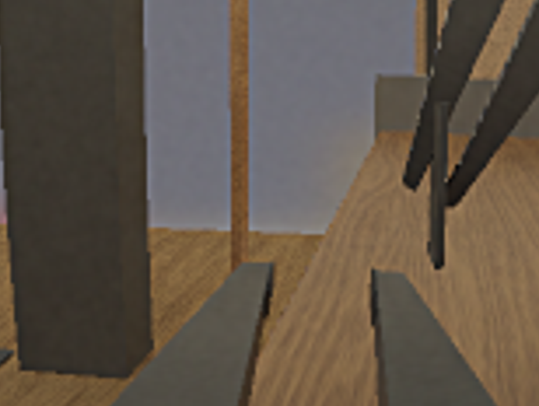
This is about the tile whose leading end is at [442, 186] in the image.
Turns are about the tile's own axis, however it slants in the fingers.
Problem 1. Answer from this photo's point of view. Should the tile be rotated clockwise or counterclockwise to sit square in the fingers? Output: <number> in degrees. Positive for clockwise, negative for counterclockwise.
24

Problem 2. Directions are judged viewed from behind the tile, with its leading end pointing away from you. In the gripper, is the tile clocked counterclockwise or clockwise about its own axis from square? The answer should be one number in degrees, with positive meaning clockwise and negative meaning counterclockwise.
24

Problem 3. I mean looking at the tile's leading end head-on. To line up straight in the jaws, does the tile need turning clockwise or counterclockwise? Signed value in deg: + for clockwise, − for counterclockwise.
24

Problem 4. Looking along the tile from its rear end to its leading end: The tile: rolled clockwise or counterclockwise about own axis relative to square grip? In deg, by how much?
Clockwise, 24°
